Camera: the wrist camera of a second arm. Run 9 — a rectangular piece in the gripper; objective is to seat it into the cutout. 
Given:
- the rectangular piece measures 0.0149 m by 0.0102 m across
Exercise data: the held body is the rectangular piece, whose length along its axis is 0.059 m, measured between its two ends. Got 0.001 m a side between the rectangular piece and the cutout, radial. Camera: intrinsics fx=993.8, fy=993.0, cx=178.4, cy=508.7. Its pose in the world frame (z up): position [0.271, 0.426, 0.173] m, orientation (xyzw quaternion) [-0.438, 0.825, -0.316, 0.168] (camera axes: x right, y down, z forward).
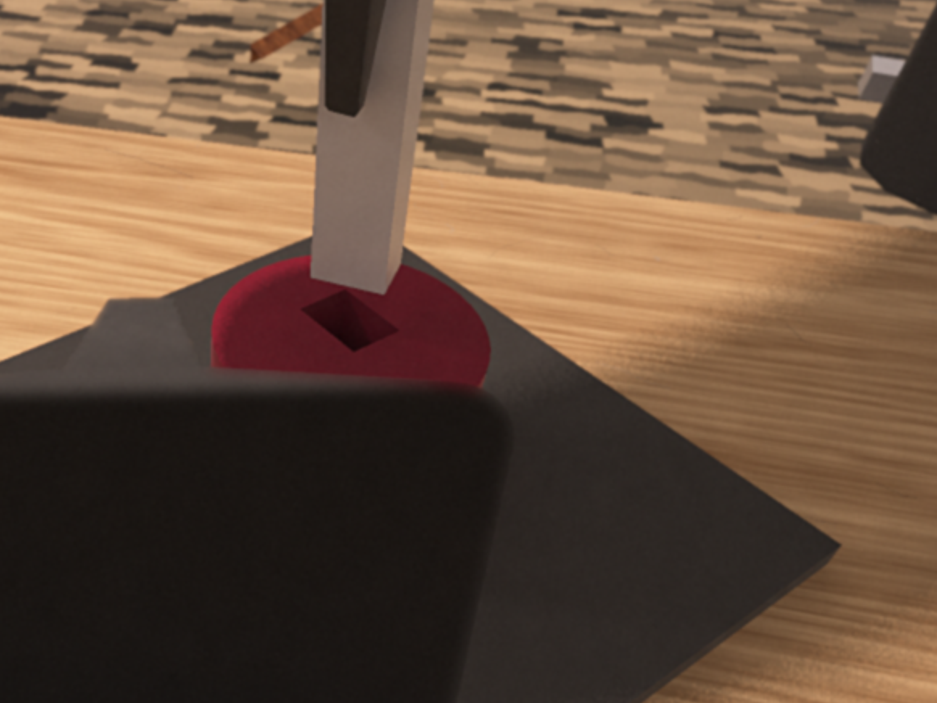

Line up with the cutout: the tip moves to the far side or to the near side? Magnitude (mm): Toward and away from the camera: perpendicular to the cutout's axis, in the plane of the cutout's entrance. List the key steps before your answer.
Tip at (355, 270), cutout at (349, 319)
Gap along the axis ≈ 11.6 mm
Pushed straight in, it lands at (348, 318)
Its miss has a component of 0.9 px to the far side
Scale that way ≈ 2.98 px/mm
Offset = 0.9 / 2.98 = 0.3 mm
So: near side, 0.3 mm
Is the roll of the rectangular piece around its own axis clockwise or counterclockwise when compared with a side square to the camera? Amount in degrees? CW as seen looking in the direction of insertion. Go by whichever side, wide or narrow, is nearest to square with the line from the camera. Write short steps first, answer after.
Across its tip, its midline runs from (319, 262) to (392, 278)
Square to the camera, that would run from (317, 268) to (394, 272)
So it's rolled about 16° clockwise
So: clockwise, 16 degrees
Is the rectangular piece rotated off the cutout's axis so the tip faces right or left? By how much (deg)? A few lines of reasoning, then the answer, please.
Tip at (355, 270)
30 mm back along its center line: (367, 127)
If it were straight, that would be at (378, 123)
The difference has a component of 9.8 px left
At about 5.84 px/mm, that's 9.8 / 5.84 = 1.7 mm
Its back end leans asin(1.7 / 30) = 3° that way, so its tip points right
So: right, 3 degrees
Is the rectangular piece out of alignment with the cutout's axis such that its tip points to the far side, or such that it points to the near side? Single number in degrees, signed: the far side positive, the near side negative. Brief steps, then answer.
If it were straight, the rectangular piece would be seen about 56° from end-on
It's seen about 53° from end-on
Its back end leans 56 - 53 = 3° to the near side, so its tip points to the far side
So: +3
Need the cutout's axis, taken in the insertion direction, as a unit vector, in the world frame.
[0.00, 0.00, -1.00]
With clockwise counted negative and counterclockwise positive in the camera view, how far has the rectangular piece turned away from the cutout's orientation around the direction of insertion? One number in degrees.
+30°
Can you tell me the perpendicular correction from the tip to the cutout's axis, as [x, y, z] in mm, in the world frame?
[-0.4, 0.0, 0.0]
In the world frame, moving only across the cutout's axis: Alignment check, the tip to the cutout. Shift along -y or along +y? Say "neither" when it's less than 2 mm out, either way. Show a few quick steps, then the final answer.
Move right ≈ 0.3 mm, along [-0.72, -0.69, 0.00]
Move to the far side ≈ -0.3 mm, along [0.69, -0.72, 0.00]
y: 0.3 × -0.69 + -0.3 × -0.72 = 0.0 mm
So: neither
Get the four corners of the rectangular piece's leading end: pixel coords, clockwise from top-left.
(328, 247), (400, 263), (384, 294), (310, 277)
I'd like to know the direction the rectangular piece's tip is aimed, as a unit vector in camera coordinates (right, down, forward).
[0.07, 0.64, 0.77]
